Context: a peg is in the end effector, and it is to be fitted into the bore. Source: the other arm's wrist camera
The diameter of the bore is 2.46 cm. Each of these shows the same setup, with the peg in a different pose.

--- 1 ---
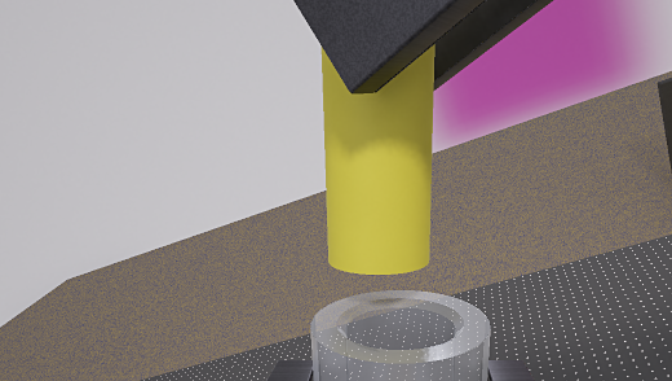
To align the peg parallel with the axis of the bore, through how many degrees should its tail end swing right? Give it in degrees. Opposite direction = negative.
-0.5

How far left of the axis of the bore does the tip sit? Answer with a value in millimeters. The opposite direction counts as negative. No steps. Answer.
4.8

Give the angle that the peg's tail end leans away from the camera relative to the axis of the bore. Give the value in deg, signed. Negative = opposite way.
2.0

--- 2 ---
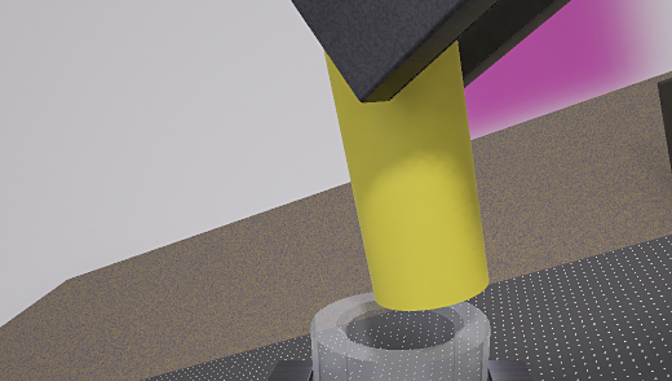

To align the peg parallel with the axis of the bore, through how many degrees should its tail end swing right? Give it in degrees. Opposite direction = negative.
10.1

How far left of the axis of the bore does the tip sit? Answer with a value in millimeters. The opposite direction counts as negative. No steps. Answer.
-6.6

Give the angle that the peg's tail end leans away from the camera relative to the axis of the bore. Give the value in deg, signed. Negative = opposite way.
0.6

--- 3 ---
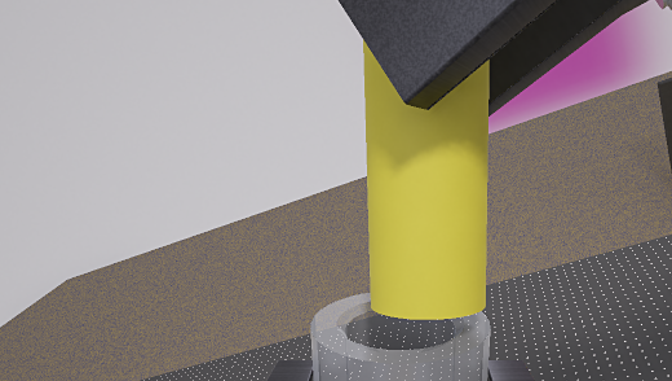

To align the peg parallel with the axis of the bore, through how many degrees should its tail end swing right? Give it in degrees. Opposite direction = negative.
1.2

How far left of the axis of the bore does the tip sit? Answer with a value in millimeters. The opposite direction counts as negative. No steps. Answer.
-5.9

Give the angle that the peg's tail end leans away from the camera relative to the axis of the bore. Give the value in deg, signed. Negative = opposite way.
8.3

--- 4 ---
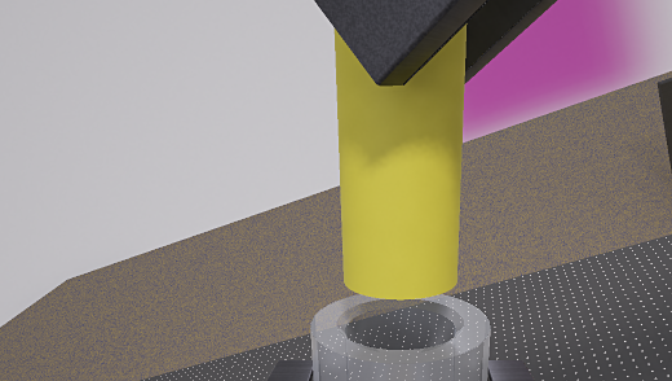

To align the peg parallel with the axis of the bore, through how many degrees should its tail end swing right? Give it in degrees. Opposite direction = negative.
0.0

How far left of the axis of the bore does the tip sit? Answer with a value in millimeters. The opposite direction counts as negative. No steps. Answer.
0.0

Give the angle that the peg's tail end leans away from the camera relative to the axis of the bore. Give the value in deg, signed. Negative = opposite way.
0.0

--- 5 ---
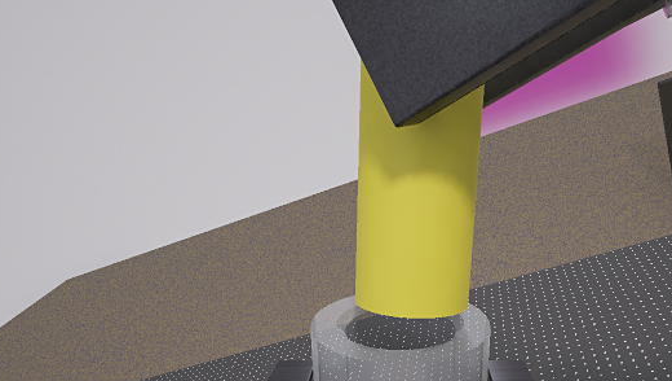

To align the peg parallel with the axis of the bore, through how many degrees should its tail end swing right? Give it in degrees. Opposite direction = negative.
-2.3

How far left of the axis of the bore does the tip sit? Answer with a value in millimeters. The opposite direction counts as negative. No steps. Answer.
-2.4

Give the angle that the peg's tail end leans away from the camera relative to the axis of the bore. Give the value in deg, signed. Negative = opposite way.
6.4

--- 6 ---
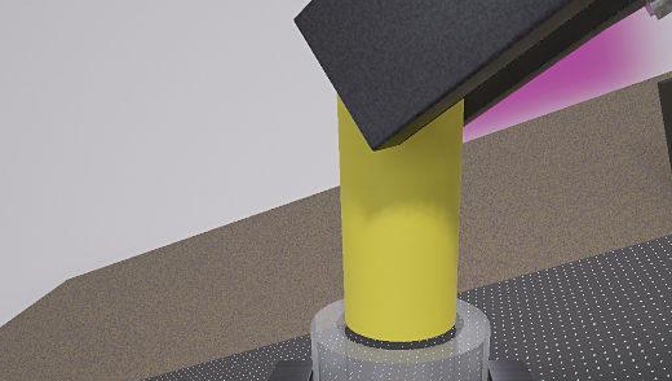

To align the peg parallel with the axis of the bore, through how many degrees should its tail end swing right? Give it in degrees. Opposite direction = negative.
0.0

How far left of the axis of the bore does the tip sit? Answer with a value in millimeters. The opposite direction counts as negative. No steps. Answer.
0.0

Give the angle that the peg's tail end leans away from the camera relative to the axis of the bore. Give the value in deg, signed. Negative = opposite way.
0.0

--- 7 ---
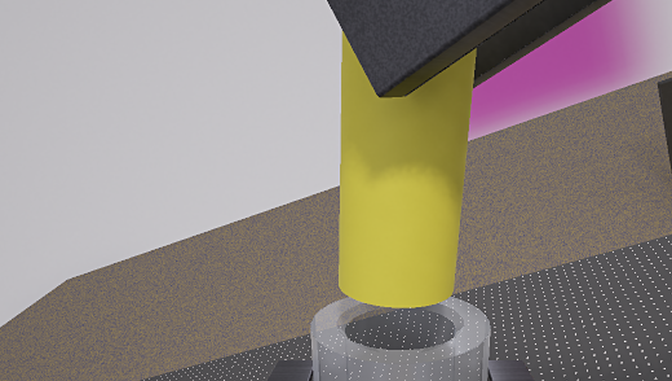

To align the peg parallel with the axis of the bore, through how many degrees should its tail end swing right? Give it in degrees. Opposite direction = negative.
-3.0

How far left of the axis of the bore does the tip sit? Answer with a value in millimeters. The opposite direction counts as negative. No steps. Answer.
0.9

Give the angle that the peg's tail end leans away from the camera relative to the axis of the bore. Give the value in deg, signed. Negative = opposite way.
-1.3

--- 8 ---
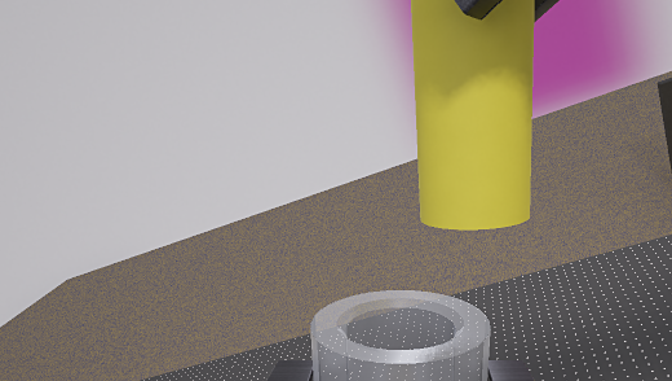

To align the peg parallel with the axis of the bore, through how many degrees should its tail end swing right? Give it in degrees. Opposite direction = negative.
3.2

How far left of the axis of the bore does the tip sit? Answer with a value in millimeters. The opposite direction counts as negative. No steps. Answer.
-15.9

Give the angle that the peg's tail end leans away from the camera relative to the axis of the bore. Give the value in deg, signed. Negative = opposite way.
0.9
